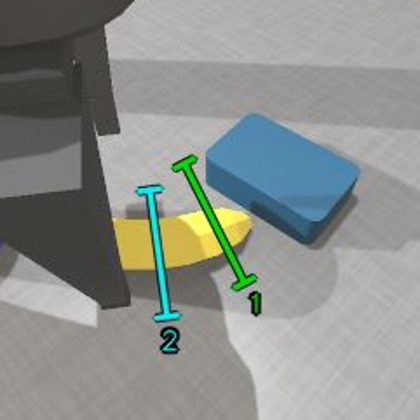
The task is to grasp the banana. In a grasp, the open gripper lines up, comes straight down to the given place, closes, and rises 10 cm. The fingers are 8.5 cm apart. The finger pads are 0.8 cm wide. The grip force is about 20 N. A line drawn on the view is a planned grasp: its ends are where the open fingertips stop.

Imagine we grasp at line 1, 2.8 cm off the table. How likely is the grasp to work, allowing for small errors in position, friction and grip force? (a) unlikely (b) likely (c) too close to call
a
